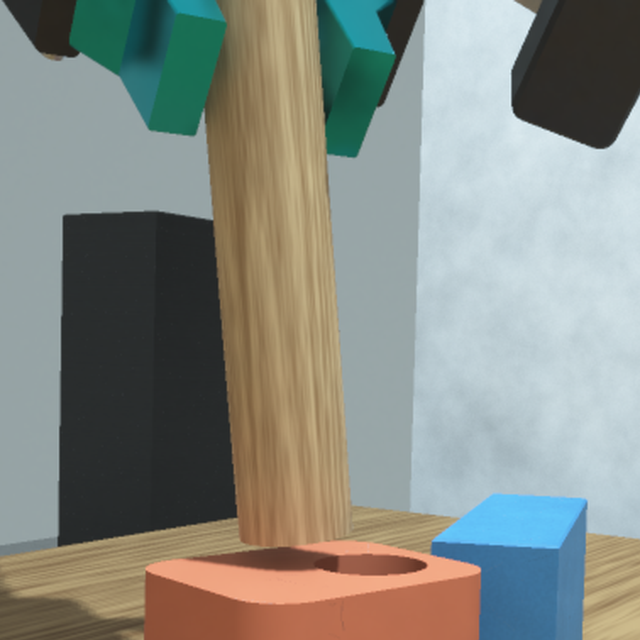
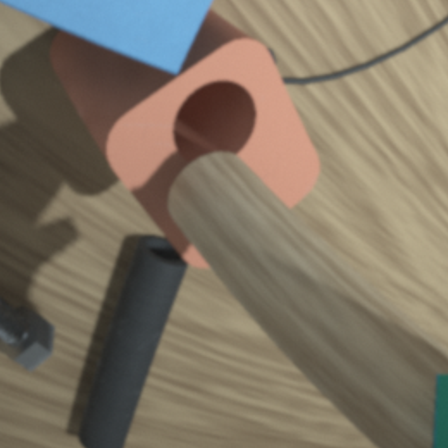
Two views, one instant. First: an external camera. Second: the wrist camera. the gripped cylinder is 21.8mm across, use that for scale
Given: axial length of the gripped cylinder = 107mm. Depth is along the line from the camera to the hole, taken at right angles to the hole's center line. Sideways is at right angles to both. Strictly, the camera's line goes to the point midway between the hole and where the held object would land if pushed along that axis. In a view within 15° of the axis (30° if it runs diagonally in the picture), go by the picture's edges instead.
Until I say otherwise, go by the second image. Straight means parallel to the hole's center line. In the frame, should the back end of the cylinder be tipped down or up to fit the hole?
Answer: up
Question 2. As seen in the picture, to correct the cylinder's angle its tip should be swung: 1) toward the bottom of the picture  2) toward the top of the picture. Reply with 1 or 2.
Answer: 1
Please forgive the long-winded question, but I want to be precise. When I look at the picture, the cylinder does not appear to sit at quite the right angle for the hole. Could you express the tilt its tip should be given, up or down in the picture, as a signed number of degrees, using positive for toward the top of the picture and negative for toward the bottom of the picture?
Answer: -2°
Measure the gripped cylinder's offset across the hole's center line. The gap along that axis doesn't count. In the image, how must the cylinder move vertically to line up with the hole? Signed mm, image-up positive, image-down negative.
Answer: +12 mm
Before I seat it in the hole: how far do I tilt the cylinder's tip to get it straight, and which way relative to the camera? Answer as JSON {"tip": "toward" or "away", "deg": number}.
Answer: {"tip": "away", "deg": 6}
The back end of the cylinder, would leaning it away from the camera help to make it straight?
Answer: No
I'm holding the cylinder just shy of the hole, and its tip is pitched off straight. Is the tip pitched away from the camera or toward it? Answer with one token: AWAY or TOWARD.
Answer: TOWARD
